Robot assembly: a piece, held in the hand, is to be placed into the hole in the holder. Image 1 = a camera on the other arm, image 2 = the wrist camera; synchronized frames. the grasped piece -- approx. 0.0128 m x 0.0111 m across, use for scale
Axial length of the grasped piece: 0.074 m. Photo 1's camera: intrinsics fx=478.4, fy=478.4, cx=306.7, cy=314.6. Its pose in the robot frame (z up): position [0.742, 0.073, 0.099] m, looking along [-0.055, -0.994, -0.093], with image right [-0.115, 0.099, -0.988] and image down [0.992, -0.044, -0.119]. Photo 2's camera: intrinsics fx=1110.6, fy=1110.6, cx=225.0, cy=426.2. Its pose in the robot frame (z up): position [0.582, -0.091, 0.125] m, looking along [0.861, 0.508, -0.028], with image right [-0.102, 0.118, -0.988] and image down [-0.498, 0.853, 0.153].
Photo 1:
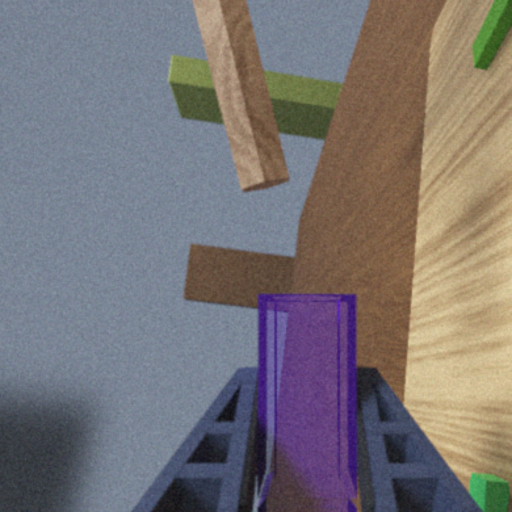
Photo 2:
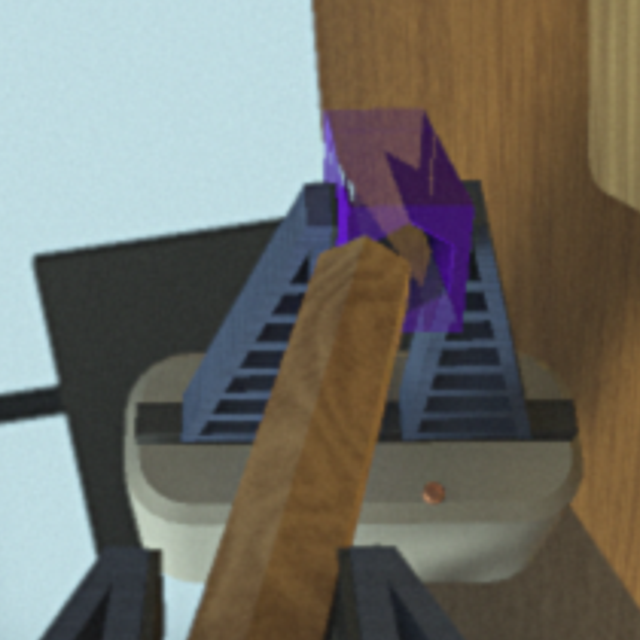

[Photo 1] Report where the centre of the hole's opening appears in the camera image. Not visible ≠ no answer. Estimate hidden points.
[307, 298]

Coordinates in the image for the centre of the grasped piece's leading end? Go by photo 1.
[266, 185]

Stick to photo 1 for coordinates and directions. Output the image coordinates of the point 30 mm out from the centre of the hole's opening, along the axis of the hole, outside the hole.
[307, 154]

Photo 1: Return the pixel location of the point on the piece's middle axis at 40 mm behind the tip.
[220, 1]

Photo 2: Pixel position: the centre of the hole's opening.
[406, 271]

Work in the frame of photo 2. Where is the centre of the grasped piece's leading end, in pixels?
[363, 280]

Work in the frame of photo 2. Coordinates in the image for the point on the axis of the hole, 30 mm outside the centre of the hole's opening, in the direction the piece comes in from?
[437, 365]

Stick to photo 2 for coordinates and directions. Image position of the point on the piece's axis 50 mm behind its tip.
[277, 584]

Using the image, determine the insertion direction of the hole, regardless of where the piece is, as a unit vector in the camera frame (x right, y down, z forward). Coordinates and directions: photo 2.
[0.01, -0.51, 0.86]

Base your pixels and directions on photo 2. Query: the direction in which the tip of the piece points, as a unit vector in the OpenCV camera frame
[0.25, -0.65, 0.72]

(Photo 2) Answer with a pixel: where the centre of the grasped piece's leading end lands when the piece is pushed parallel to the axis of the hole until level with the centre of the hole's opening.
[345, 205]

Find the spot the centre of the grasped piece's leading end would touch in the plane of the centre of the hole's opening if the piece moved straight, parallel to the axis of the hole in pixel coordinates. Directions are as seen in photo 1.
[265, 301]

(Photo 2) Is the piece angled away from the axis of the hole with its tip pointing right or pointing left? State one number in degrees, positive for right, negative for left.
16

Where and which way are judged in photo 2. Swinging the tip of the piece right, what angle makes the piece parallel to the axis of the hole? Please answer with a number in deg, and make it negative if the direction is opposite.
-16

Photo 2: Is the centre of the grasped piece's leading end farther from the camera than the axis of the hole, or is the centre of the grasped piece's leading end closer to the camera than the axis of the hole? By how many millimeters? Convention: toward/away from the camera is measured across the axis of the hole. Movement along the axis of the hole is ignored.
Closer, 12.6 mm

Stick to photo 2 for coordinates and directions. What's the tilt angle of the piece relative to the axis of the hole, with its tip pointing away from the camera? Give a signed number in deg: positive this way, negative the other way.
-6

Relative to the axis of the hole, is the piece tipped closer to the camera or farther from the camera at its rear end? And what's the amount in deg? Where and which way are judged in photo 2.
Farther, 6°

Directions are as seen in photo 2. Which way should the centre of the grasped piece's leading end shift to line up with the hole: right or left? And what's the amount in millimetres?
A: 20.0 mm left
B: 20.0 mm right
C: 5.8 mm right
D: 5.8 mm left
C

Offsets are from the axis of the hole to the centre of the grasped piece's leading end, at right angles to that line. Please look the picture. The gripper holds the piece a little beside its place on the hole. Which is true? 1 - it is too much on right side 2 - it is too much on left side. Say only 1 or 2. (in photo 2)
2

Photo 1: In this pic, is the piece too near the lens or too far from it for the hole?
Too far

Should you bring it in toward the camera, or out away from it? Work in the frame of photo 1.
In toward the camera

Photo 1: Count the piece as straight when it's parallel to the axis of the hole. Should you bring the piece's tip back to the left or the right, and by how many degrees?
The left, 14°

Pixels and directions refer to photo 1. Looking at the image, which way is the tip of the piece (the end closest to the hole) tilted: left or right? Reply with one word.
right
